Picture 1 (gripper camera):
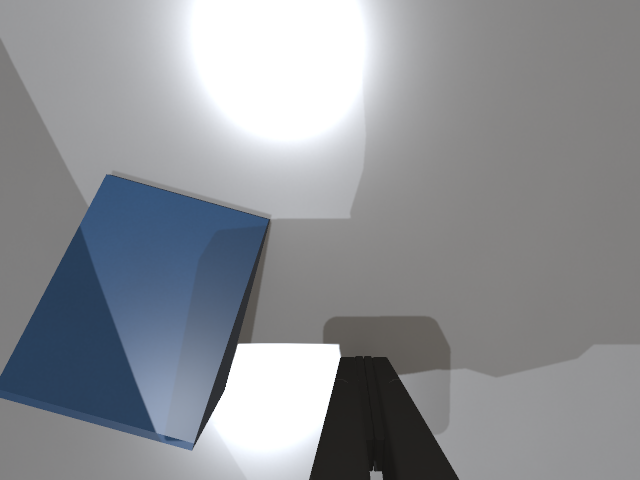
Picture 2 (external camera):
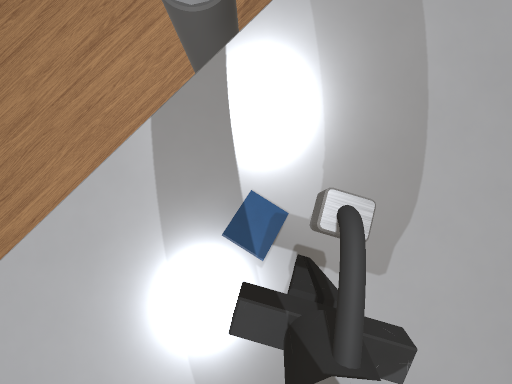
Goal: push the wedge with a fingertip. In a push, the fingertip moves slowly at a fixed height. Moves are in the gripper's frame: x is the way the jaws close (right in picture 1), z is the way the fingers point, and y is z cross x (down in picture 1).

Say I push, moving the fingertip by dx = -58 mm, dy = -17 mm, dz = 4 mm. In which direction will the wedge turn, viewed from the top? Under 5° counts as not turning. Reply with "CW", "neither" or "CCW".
neither

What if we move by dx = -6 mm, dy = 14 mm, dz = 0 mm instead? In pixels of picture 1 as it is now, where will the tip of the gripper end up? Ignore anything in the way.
(344, 406)
